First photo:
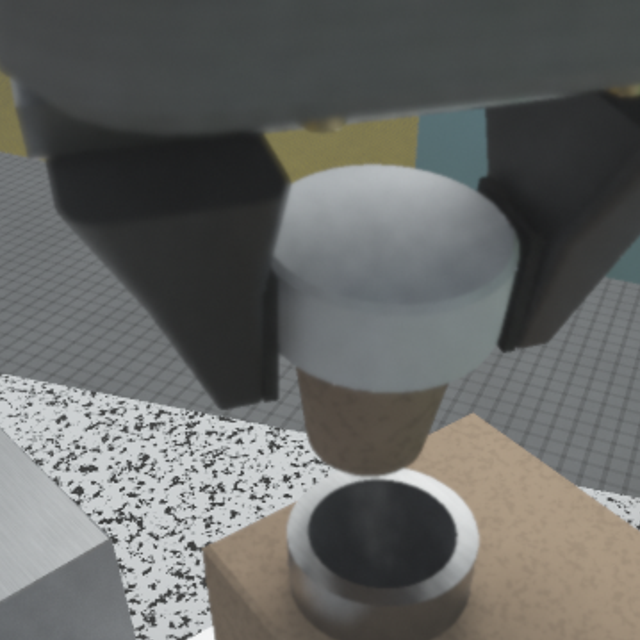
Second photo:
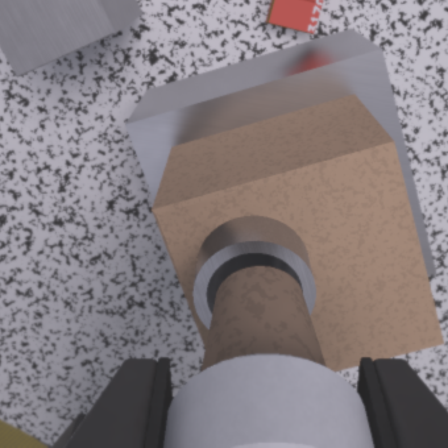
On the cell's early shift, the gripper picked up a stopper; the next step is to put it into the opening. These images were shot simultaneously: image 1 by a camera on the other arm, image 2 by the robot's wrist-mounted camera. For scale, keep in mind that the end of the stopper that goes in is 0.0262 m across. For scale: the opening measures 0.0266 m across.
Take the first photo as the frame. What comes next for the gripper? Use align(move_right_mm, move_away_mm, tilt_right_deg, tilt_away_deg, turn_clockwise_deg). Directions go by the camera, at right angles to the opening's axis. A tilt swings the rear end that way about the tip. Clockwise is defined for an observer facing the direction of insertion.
align(3.9, -9.9, -3, 7, 0)
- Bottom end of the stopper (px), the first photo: (365, 431)
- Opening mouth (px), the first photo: (382, 529)
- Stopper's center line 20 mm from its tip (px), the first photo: (375, 344)
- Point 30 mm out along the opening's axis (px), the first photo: (391, 393)
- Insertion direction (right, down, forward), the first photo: [-0.01, 0.78, 0.63]
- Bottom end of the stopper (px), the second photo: (259, 300)
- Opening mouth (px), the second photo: (254, 295)
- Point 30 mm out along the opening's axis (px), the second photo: (260, 399)
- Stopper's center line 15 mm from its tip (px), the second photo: (262, 361)
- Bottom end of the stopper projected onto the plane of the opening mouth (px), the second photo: (256, 261)
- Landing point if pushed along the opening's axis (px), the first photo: (363, 489)
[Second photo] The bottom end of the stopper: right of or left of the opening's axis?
Right
